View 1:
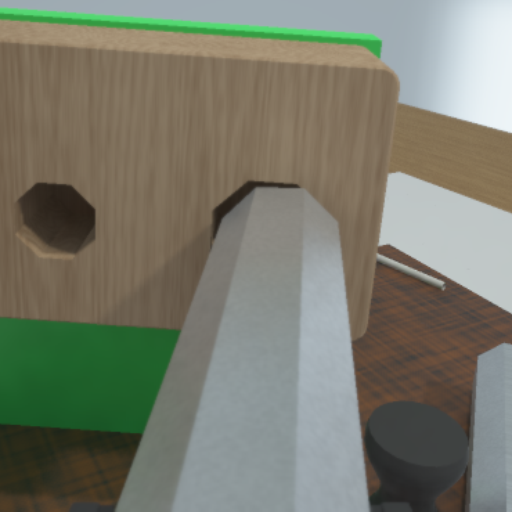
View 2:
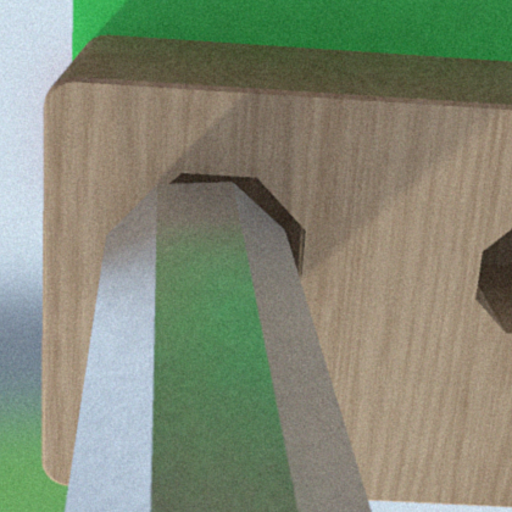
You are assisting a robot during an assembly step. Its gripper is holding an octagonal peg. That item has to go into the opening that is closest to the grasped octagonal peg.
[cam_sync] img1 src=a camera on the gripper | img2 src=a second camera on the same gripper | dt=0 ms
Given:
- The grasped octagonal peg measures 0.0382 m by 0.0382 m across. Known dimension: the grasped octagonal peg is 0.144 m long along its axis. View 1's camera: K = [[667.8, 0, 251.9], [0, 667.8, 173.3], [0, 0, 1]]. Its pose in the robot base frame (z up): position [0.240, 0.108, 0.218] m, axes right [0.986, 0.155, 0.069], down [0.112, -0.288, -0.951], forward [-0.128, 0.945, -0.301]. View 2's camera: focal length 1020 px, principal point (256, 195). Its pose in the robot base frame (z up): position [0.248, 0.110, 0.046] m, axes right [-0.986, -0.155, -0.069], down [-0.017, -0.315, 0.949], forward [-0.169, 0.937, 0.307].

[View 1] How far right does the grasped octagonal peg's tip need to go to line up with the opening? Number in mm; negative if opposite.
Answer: -4
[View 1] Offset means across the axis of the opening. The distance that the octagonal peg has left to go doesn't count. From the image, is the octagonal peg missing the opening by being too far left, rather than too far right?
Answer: No
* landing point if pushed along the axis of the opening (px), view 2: (197, 259)
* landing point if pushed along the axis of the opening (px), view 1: (279, 237)
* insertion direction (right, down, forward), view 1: [0.02, -0.30, 0.95]
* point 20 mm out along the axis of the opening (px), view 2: (212, 296)
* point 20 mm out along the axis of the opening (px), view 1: (268, 261)
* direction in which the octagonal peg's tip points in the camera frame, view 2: [-0.08, -0.33, 0.94]
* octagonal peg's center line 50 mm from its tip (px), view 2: (205, 377)
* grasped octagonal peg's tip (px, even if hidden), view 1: (279, 240)
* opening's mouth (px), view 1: (268, 236)
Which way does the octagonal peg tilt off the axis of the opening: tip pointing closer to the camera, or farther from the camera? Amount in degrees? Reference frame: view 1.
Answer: farther, 1°
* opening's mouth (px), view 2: (214, 260)
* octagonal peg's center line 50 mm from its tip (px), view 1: (271, 312)
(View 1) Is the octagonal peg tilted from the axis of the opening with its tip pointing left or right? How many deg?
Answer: right, 4°
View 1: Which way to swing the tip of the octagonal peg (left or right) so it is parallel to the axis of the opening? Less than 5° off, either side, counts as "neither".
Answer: neither
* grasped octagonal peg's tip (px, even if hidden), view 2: (196, 264)
